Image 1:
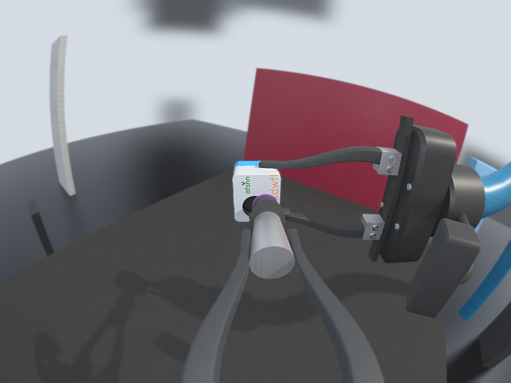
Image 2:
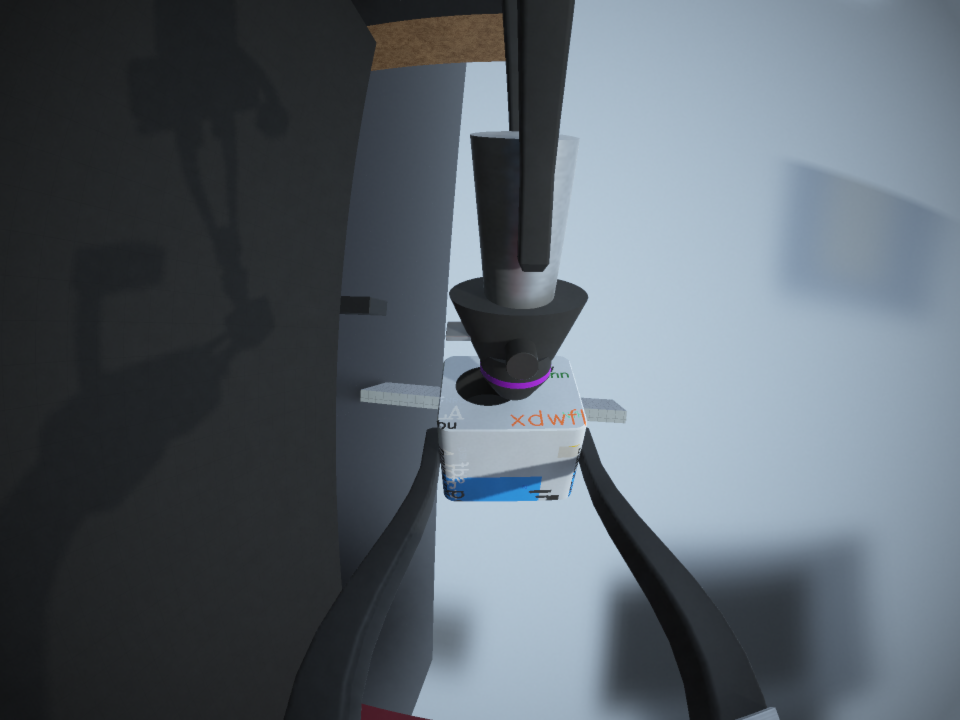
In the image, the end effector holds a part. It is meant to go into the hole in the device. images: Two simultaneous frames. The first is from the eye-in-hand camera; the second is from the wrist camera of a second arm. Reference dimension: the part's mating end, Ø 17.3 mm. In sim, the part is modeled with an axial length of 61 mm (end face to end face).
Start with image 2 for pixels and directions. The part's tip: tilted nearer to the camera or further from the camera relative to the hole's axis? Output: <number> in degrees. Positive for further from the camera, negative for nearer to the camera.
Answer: 0
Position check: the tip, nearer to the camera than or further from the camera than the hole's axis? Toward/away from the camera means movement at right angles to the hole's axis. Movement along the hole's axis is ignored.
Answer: nearer
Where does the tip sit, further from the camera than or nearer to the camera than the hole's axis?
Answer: nearer
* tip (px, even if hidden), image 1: (264, 201)
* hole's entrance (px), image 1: (254, 206)
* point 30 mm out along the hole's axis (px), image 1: (255, 231)
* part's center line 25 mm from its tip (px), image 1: (267, 221)
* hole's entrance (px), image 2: (487, 384)
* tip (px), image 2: (514, 388)
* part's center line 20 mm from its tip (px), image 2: (518, 319)
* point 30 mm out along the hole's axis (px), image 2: (488, 283)
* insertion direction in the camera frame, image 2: [0.00, 0.83, 0.56]
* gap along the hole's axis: 4.2 mm
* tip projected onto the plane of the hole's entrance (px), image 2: (513, 401)
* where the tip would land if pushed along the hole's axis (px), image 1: (264, 198)
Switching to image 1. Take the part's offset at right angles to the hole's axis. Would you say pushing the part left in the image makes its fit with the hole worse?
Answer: No
